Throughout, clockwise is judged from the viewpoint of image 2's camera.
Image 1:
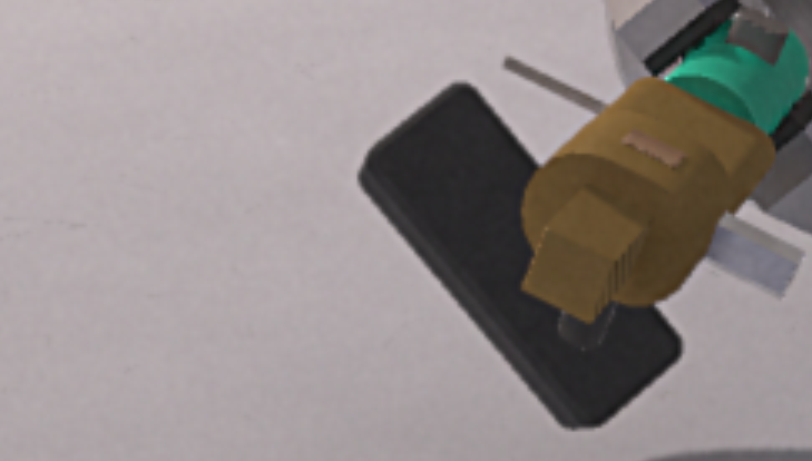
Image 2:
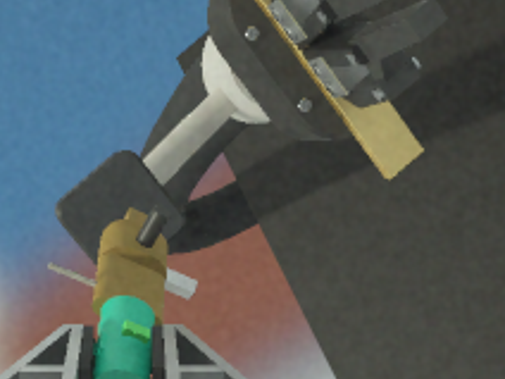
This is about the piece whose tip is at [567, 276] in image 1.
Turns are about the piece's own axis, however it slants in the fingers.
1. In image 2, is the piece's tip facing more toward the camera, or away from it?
Away

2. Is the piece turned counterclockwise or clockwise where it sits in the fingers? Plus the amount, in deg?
Clockwise, 26°

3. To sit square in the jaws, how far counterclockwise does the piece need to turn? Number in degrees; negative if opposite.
+26
